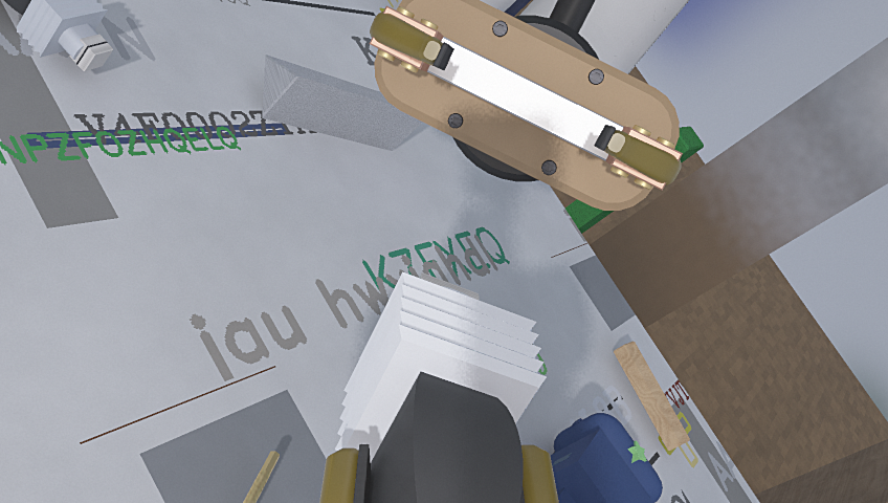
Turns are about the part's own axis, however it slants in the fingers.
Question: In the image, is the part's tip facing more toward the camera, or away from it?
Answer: away
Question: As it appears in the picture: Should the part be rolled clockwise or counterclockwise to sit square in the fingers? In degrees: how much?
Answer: 24.5° counterclockwise
